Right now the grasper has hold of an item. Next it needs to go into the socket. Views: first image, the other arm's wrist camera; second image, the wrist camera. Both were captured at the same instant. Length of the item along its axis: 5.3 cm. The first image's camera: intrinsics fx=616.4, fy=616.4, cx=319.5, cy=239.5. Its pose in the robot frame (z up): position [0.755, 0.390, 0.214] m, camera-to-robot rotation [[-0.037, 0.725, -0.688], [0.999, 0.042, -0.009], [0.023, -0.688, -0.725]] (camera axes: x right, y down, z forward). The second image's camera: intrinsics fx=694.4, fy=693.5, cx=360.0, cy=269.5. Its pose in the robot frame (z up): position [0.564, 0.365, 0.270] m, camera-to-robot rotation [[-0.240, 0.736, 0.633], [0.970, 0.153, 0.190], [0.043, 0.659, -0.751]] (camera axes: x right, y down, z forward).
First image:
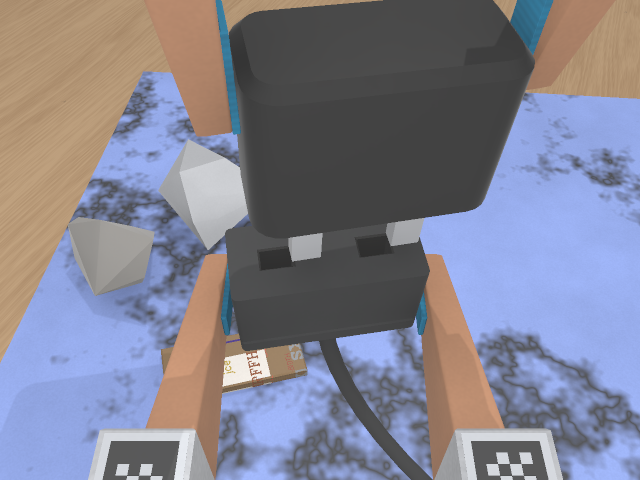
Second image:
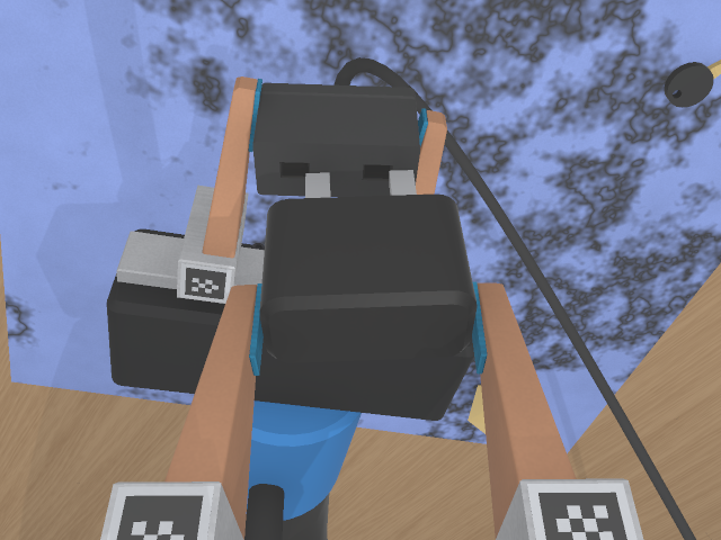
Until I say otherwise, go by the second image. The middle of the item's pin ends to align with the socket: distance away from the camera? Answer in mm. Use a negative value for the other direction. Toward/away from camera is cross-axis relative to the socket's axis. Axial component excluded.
0
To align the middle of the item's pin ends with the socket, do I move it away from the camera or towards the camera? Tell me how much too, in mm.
0 mm
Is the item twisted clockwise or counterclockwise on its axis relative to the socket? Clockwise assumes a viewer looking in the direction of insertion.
Counterclockwise
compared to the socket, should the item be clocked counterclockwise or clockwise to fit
clockwise
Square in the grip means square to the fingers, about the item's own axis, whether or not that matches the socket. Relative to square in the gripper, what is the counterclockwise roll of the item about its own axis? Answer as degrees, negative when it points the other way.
0
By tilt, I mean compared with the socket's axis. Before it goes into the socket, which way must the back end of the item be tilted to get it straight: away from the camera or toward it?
The back end must be tilted 3° away from the camera.
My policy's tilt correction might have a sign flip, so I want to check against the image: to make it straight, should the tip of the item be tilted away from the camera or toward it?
The tip should be tilted toward the camera.
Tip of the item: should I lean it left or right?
Right.
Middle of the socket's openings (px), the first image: (325, 251)
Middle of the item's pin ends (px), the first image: (353, 245)
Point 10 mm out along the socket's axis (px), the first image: (326, 225)
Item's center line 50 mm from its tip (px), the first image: (380, 51)
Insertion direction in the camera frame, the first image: [-0.02, 0.56, 0.83]
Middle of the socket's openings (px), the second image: (336, 171)
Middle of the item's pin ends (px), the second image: (359, 176)
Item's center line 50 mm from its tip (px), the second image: (368, 323)
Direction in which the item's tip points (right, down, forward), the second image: [-0.04, -0.73, 0.68]
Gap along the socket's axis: 1 mm
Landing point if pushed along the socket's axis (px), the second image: (359, 173)
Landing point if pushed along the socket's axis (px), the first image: (353, 249)
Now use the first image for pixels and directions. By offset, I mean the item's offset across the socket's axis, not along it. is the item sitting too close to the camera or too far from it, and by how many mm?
too far from the camera, 1 mm
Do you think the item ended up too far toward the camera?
No
